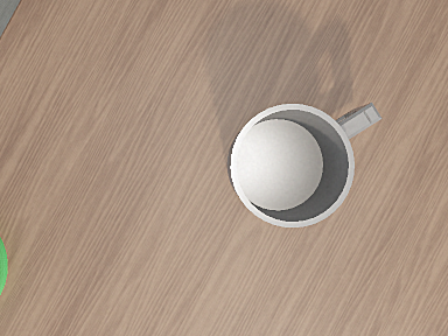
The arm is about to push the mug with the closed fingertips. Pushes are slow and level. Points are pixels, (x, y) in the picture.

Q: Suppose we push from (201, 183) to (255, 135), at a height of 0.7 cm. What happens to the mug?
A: It slides, and turns clockwise by about 20° (seen from above).
